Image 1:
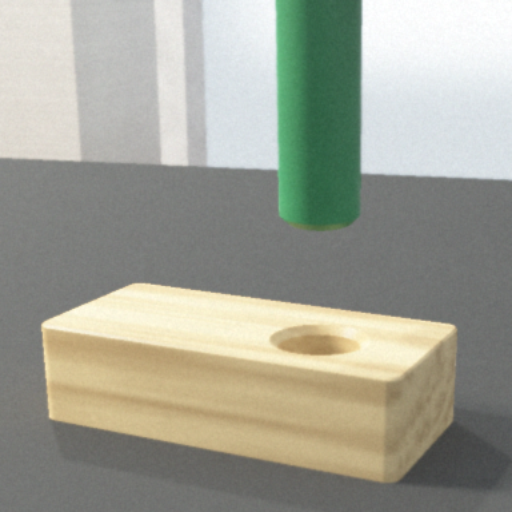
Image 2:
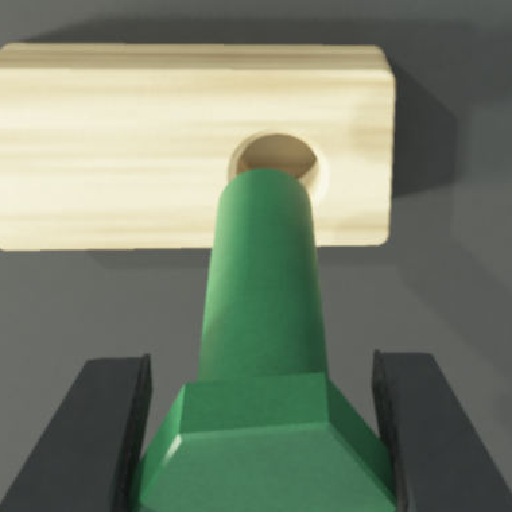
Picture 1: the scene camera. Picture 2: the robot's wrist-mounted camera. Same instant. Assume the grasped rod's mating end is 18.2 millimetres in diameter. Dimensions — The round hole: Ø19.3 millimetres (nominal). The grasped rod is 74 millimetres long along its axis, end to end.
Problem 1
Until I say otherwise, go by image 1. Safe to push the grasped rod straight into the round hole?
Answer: Not yet. Swing the grasped rod's back end 4.8 degrees further from the camera, pivoting on its tip. Move the grasped rod 5.0 mm nearer to the camera. Then slide it straight in.
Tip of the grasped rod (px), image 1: [319, 221]
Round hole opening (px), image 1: [319, 339]
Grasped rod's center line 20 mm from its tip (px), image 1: [319, 131]
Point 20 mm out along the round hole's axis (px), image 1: [320, 253]
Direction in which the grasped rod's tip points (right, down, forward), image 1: [-0.01, 0.90, 0.44]
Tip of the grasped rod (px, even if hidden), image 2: [264, 206]
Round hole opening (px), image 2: [278, 176]
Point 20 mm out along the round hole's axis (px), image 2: [277, 214]
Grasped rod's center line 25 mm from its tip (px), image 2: [264, 278]
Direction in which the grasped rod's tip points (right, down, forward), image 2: [-0.10, -0.46, 0.88]
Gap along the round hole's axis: 26.0 mm
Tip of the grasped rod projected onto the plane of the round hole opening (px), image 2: [268, 158]
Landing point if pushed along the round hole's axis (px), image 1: [319, 332]
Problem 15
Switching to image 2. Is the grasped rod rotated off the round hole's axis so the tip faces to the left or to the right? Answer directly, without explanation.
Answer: Left
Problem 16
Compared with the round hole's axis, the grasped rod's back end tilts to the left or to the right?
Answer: Right
